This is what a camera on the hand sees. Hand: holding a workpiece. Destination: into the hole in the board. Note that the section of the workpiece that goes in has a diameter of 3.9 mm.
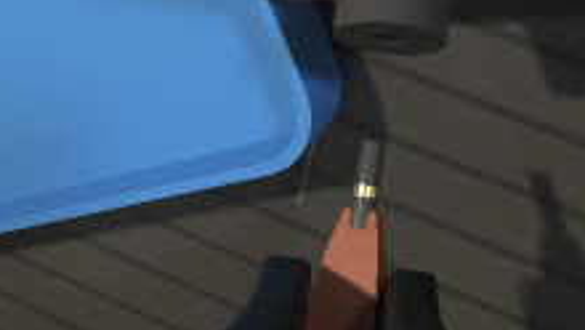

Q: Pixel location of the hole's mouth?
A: (389, 39)

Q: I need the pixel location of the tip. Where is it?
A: (374, 142)

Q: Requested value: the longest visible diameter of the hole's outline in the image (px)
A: 31 px

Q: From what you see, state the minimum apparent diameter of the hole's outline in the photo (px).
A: 9 px

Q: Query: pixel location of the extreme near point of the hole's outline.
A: (390, 35)

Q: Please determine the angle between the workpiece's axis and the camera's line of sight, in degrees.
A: 83.7 deg

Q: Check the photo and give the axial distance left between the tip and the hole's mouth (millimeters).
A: 11.1 mm

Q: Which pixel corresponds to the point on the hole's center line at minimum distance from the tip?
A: (381, 116)

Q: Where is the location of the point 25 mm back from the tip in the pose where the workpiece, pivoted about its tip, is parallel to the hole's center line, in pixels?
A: (357, 300)

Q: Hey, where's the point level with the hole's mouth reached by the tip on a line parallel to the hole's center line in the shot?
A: (381, 73)

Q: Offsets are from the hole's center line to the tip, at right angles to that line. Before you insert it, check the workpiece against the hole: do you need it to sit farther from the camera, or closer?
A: Closer

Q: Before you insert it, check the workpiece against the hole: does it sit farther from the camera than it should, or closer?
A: Farther

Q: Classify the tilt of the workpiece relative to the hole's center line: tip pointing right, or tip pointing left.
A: right

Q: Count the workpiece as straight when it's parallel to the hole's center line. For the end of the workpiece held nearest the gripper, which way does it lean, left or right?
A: left

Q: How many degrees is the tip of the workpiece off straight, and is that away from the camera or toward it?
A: 4.5°, toward the camera

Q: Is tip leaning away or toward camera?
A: toward

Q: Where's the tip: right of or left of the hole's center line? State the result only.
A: left
